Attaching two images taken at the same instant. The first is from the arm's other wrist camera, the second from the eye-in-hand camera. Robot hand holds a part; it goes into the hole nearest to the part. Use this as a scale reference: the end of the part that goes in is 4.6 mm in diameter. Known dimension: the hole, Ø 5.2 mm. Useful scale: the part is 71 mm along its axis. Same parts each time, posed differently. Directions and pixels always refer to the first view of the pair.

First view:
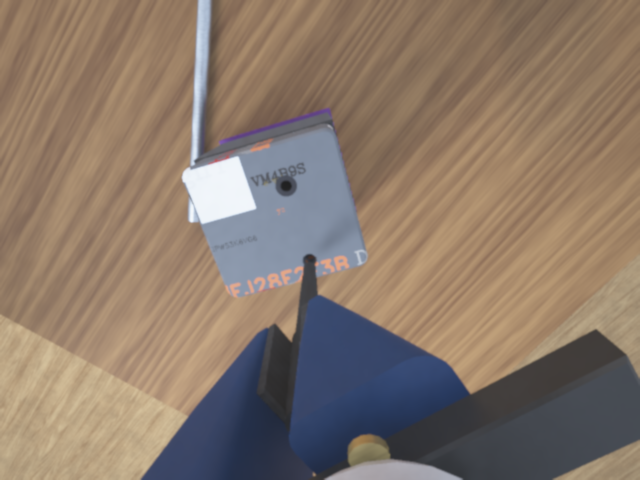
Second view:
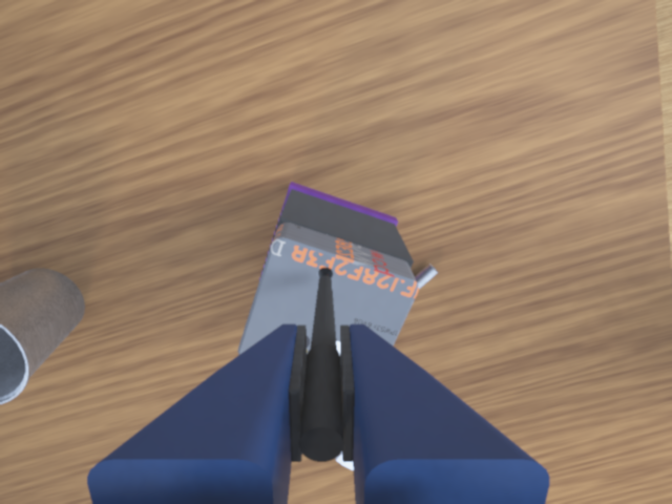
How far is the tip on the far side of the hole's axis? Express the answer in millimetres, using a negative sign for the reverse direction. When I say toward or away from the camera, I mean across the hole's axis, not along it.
0.0
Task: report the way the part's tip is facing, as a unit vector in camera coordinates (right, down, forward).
[0.00, -0.33, 0.94]

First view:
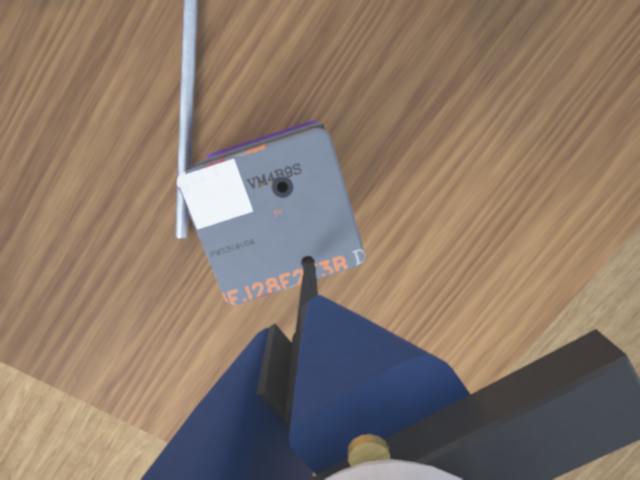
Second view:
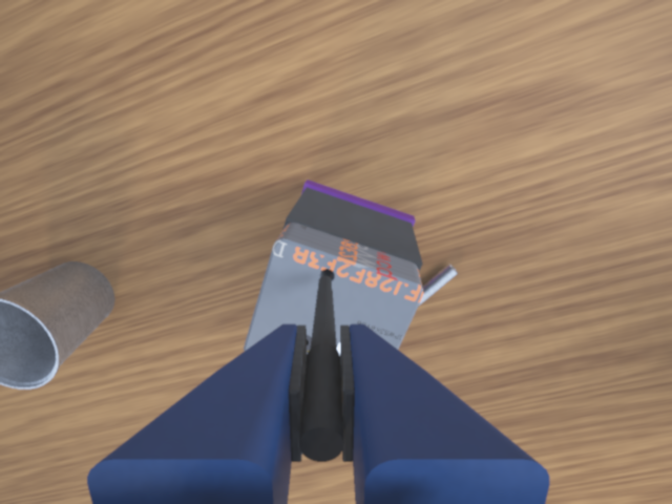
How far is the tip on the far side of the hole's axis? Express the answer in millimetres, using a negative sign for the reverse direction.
0.2
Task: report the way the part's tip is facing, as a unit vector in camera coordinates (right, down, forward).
[0.00, -0.33, 0.94]

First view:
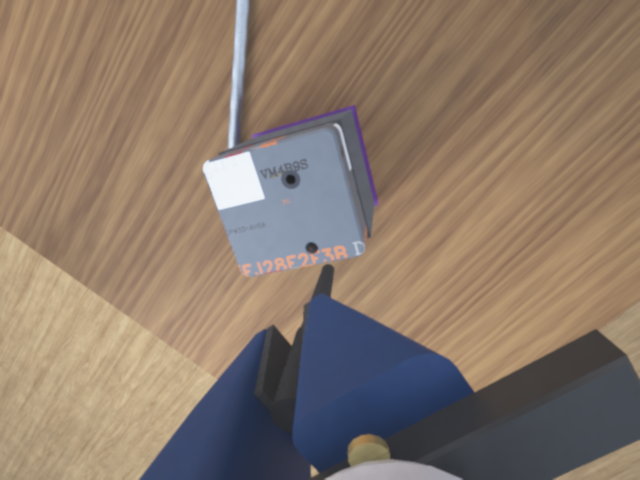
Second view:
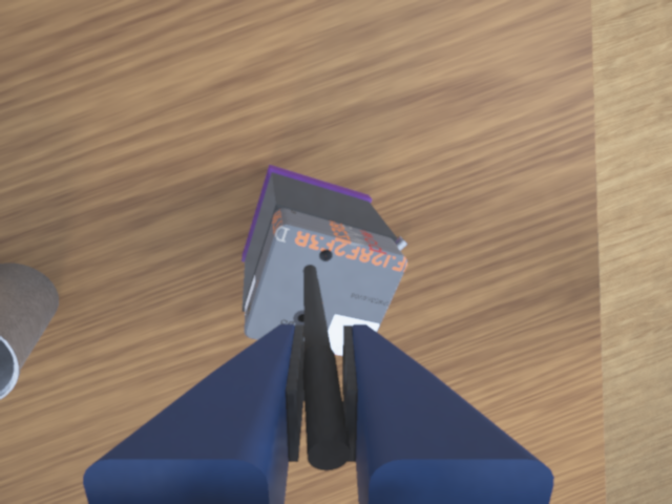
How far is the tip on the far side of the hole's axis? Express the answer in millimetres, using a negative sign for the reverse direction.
-4.1
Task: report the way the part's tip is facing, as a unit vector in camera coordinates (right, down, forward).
[0.13, -0.30, 0.94]

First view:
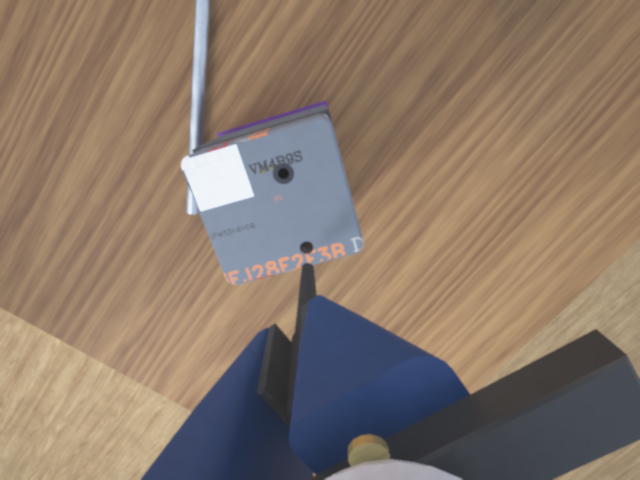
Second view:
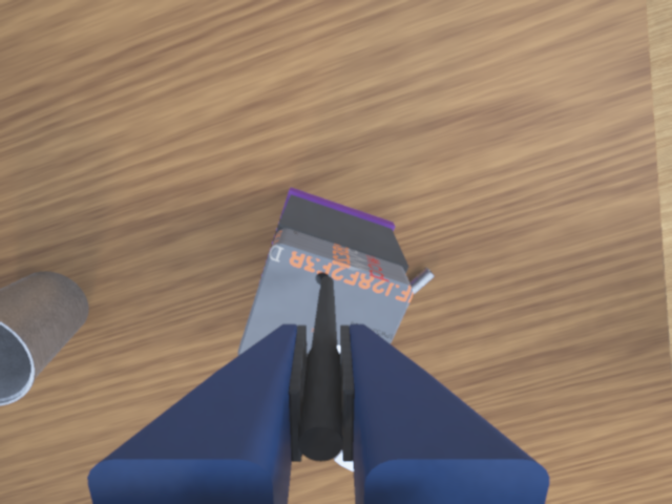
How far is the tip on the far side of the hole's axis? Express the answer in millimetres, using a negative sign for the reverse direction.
3.8
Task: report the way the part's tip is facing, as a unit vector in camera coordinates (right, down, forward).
[-0.01, -0.33, 0.94]
